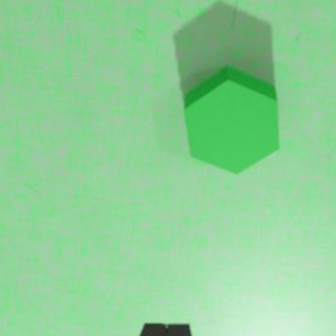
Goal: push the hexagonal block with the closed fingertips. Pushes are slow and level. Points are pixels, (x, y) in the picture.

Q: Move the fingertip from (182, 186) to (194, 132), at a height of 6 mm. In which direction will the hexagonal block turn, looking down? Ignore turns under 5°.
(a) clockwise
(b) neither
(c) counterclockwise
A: a
